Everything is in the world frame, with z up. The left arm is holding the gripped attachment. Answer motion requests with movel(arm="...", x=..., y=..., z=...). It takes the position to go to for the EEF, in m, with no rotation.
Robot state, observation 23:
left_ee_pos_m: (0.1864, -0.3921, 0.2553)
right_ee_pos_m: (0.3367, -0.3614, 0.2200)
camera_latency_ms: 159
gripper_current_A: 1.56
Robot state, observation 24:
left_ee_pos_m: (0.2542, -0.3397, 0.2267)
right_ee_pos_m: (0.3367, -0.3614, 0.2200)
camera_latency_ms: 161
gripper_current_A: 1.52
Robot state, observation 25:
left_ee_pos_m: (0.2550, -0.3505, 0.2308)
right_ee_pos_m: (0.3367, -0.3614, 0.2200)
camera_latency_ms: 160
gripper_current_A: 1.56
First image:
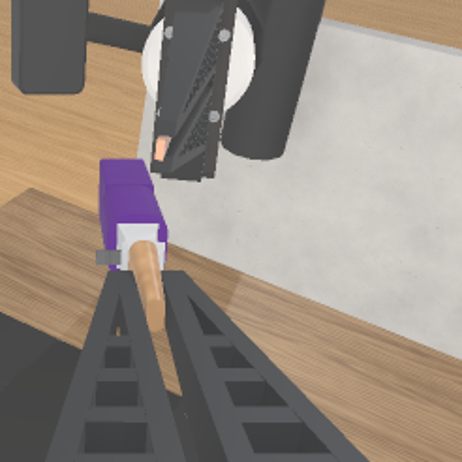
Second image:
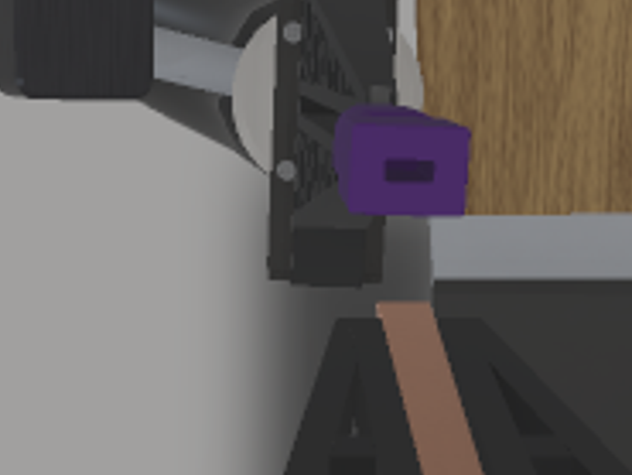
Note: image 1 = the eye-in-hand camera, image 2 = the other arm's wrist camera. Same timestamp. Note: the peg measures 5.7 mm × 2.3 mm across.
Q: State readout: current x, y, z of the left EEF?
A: (0.2550, -0.3505, 0.2308)
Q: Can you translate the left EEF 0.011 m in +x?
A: movel(arm="left", x=0.2660, y=-0.3505, z=0.2308)
